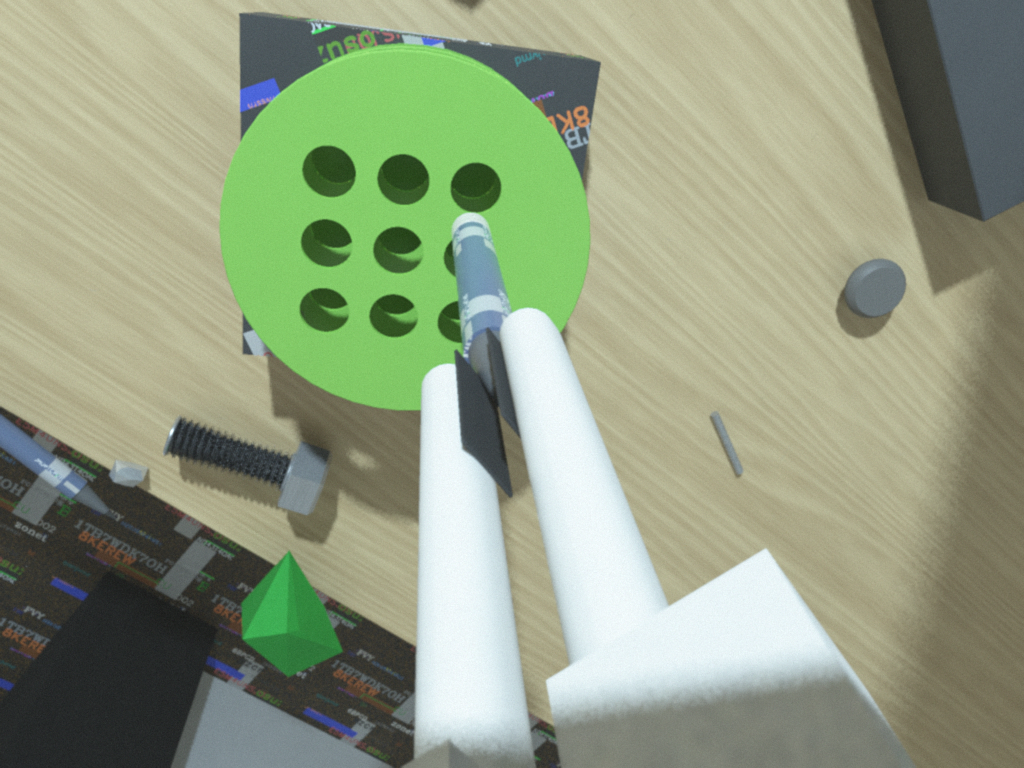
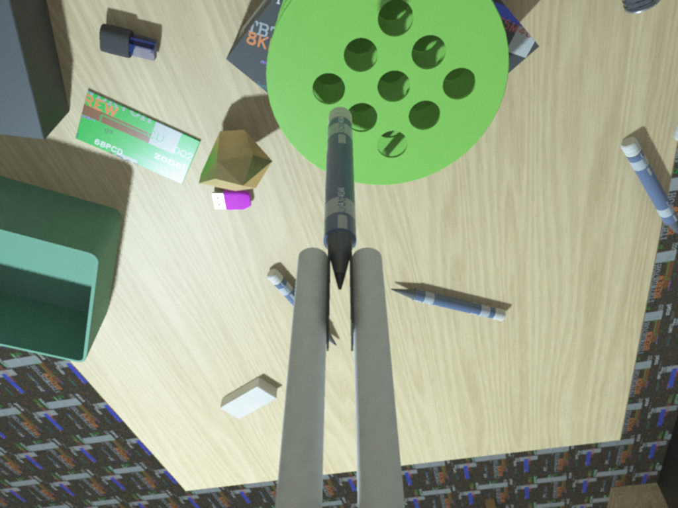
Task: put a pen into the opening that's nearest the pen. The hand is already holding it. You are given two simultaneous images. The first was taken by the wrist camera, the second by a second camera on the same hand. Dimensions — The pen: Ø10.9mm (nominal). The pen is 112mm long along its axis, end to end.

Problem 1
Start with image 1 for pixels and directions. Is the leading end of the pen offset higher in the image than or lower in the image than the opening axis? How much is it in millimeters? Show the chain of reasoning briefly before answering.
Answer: Leading end at (470, 230), opening at (476, 188)
Gap along the axis ≈ 35.1 mm
Pushed straight in, it lands at (465, 203)
Its miss has a component of 14.6 px toward the bottom of the picture
Scale that way ≈ 3.09 px/mm
Offset = 14.6 / 3.09 = 4.7 mm
Answer: 4.7 mm lower
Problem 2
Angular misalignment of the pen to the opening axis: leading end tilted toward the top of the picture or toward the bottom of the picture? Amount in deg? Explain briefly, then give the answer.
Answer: Leading end at (470, 230)
50 mm back along its center line: (480, 285)
If it were straight, that would be at (480, 285)
The difference has a component of 0.0 px toward the bottom of the picture
At about 4.16 px/mm, that's 0.0 / 4.16 = 0.0 mm
Its back end leans asin(0.0 / 50) = 0° that way
Answer: 0°
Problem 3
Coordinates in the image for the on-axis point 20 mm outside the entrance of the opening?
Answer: (479, 202)
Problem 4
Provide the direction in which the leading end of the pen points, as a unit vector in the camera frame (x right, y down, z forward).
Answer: [-0.09, -0.42, 0.90]
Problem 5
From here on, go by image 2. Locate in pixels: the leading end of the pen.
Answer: (339, 116)
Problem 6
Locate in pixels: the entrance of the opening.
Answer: (328, 89)
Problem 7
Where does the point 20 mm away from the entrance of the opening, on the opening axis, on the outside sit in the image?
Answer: (328, 106)
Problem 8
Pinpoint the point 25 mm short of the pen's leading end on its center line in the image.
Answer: (339, 143)
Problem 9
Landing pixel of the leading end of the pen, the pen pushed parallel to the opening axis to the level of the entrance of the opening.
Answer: (339, 85)
